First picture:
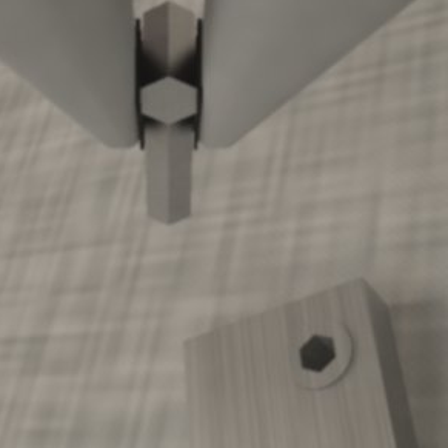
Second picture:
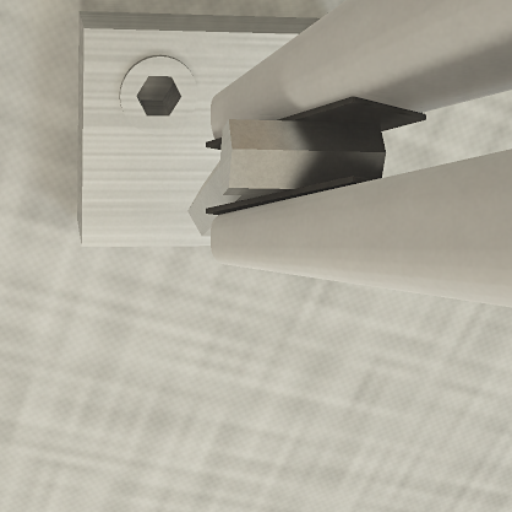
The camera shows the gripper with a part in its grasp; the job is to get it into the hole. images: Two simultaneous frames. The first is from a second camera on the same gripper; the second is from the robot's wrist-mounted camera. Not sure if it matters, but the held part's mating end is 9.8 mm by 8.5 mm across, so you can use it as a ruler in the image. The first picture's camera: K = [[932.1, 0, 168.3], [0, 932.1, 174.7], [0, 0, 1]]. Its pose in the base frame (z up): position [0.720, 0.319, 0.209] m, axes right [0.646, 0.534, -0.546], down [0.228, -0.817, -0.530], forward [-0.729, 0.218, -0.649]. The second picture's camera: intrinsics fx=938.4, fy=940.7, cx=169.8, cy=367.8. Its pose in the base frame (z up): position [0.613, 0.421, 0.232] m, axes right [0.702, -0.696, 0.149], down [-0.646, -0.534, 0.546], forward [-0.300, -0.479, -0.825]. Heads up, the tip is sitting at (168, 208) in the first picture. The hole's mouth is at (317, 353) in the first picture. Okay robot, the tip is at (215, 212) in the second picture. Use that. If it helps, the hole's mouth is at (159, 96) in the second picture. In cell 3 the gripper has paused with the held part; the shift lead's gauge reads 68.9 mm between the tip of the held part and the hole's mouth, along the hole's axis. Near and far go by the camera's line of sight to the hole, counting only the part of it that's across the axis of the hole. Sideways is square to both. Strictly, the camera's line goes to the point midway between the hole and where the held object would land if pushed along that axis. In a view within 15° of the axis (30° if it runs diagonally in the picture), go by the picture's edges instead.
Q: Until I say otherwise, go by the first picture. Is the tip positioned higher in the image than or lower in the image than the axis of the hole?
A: Higher

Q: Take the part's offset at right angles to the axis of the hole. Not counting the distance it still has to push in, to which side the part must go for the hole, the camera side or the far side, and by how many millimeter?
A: To the far side, 0.8 mm.

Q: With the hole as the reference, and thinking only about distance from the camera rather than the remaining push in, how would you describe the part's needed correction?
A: Further from the camera

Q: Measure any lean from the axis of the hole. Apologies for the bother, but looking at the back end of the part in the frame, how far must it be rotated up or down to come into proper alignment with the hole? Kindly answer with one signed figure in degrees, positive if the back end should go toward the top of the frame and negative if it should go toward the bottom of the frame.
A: -29°

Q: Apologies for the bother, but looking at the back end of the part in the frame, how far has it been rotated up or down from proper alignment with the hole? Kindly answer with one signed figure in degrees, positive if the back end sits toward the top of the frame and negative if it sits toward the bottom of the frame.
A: +29°

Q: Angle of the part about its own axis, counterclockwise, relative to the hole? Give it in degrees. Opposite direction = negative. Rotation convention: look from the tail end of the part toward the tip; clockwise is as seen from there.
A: -1

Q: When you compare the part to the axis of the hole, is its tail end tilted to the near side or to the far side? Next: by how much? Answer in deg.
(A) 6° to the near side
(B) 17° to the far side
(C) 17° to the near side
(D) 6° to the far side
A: C

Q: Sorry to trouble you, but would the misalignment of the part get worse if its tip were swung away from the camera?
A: Yes
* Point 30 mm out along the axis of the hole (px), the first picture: (258, 298)
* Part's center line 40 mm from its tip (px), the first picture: (168, 48)
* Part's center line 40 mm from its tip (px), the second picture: (261, 160)
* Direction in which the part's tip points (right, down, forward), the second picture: [-0.10, 0.00, 0.99]
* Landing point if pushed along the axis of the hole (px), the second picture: (159, 90)
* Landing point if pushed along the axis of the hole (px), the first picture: (322, 351)
